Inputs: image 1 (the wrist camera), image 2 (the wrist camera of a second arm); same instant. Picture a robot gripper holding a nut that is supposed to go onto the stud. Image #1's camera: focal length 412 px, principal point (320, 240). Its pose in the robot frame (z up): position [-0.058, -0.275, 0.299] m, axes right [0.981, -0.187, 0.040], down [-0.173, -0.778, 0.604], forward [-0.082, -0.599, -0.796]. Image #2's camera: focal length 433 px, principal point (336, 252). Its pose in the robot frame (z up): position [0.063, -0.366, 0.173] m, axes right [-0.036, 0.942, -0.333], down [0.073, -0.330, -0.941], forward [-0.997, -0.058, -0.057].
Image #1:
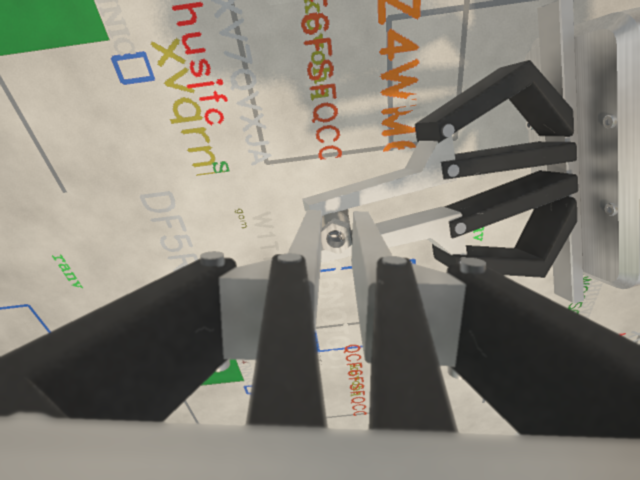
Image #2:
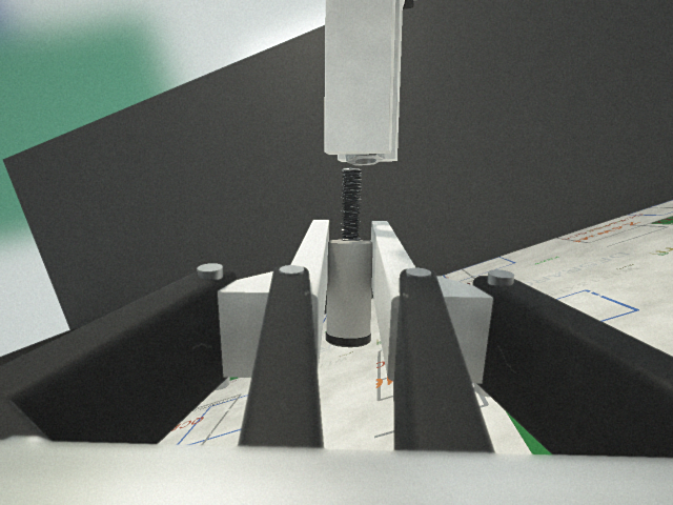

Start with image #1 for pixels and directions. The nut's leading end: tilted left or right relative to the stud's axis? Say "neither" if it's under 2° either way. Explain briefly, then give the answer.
Leading end at (337, 233)
10 mm back along its center line: (334, 245)
If it were straight, that would be at (337, 242)
The difference has a component of 3.6 px left
At about 3.22 px/mm, that's 3.6 / 3.22 = 1.1 mm
Its rear end leans asin(1.1 / 10) = 6° that way, so its leading end points right
=> Right
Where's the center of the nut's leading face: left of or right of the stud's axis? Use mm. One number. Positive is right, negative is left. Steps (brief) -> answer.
Leading end at (337, 233), stud at (333, 243)
Gap along the axis ≈ 2.1 mm
Pushed straight on, it lands at (337, 231)
Its miss has a component of 4.0 px right
Scale that way ≈ 2.94 px/mm
Offset = 4.0 / 2.94 = 1.4 mm
=> 1.4
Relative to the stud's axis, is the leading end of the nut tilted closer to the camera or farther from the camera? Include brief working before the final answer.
Leading end at (337, 233)
10 mm back along its center line: (334, 245)
If it were straight, that would be at (337, 242)
The difference has a component of 3.1 px farther from the camera
At about 3.07 px/mm, that's 3.1 / 3.07 = 1.0 mm
Its rear end leans asin(1.0 / 10) = 6° that way, so its leading end points closer to the camera
=> Closer
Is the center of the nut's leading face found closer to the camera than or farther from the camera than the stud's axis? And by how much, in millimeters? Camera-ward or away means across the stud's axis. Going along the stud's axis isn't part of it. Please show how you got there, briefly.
Image #1: leading end at (337, 233), stud at (333, 243)
Image #2: leading end at (365, 161), stud at (352, 169)
Let g be the gap along the axis, d the offset away from image #1's camera, and s the offset to the right in image #1
s ≈ 1.4 mm
In image #1 it looks -3.2 mm out along the axis: 0.3 g + 0.95 d - 0.02 s = -3.2
In image #2 it looks 2.3 mm out along the axis: 0.99 g - 0.02 d + 0.12 s = 2.3
Solving: g = 2.1 mm, d = -4.0 mm
=> Closer, 4.0 mm
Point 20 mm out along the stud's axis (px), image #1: (333, 263)
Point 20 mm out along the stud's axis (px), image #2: (353, 98)
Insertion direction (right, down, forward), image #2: [-0.02, 1.00, 0.07]
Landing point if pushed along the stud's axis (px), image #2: (365, 168)
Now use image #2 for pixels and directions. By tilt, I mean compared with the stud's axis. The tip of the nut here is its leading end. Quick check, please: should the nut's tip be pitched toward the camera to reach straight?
No
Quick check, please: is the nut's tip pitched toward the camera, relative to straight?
Yes
